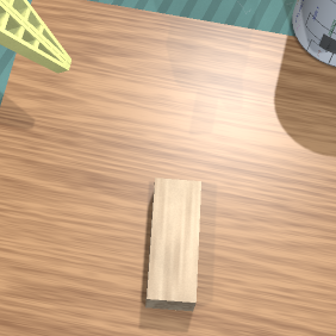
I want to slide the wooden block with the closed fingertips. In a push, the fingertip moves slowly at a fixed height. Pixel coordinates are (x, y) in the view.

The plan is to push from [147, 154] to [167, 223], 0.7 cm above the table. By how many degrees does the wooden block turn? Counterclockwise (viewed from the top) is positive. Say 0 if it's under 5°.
0
